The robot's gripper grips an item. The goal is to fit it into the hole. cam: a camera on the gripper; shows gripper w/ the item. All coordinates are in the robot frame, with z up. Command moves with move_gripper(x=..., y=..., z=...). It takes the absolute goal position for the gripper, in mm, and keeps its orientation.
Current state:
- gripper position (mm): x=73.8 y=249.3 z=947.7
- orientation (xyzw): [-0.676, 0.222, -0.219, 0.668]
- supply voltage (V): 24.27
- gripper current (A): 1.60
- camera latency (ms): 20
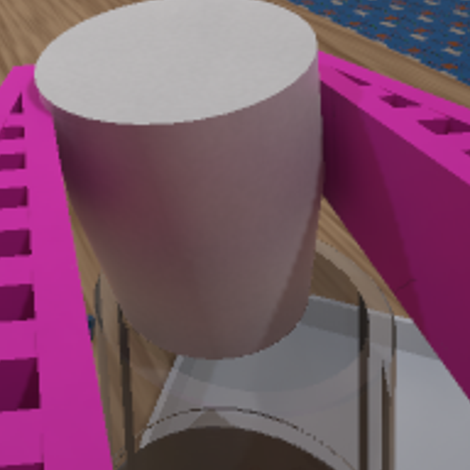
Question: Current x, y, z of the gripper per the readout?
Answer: x=73.8 y=249.3 z=947.7
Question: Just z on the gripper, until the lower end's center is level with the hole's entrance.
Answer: move_gripper(x=73.8, y=249.3, z=944.2)
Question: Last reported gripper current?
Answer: 1.60 A
